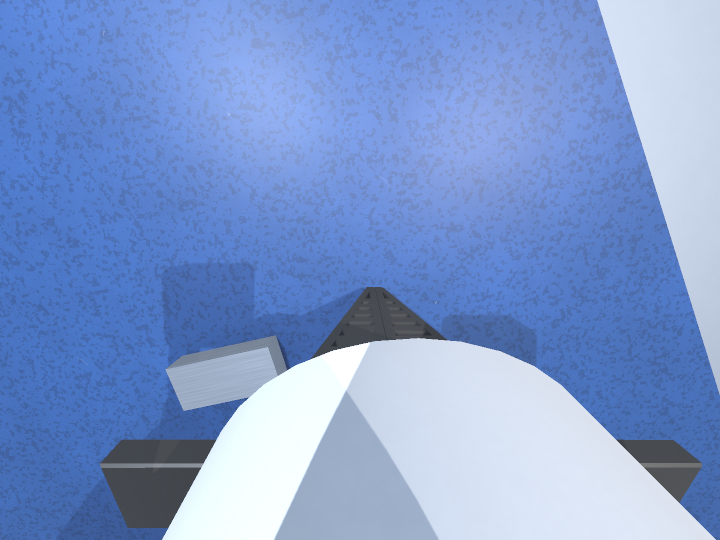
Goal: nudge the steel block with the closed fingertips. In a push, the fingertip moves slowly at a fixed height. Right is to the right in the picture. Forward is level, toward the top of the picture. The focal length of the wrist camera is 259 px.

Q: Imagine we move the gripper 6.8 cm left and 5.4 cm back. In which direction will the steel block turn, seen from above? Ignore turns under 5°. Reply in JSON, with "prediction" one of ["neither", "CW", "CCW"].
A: {"prediction": "CW"}

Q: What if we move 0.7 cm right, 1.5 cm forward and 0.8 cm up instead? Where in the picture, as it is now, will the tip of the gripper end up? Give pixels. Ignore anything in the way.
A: [389, 278]

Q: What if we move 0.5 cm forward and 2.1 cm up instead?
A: [377, 305]

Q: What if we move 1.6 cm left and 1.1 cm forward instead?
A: [346, 281]

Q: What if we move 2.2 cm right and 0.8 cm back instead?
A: [411, 313]

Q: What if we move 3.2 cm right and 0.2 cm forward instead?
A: [431, 296]
